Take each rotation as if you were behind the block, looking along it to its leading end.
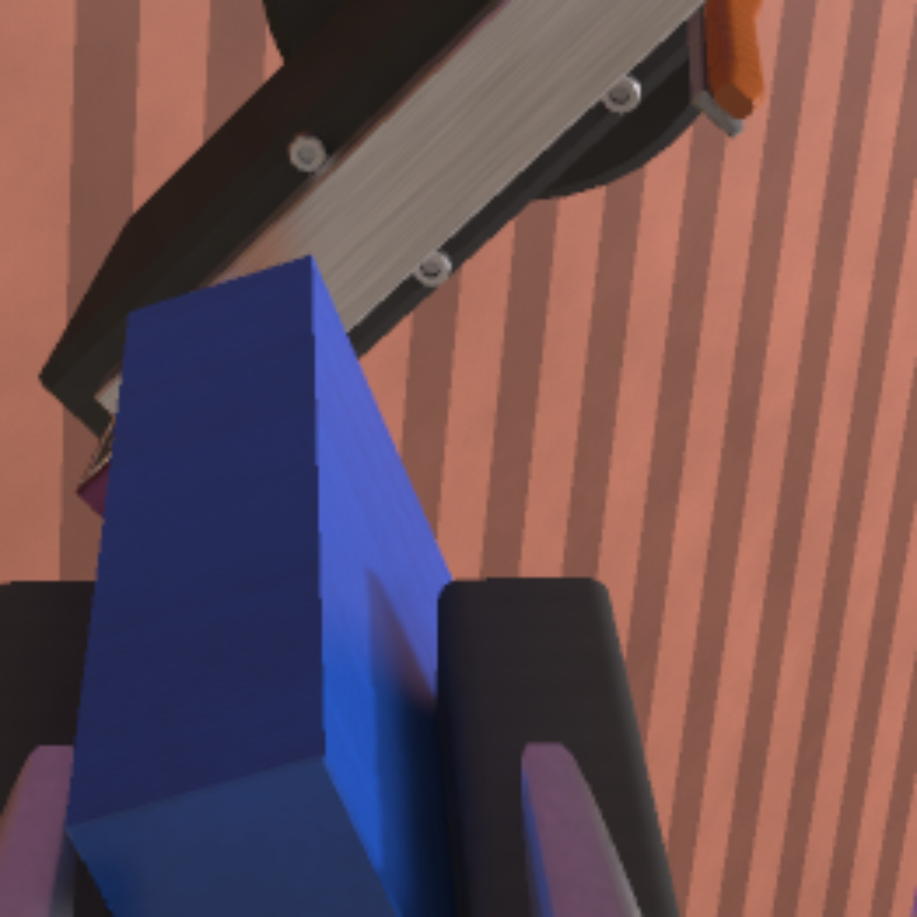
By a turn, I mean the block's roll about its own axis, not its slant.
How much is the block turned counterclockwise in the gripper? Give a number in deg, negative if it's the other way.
19.9
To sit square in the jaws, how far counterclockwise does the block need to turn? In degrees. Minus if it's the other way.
-19.9
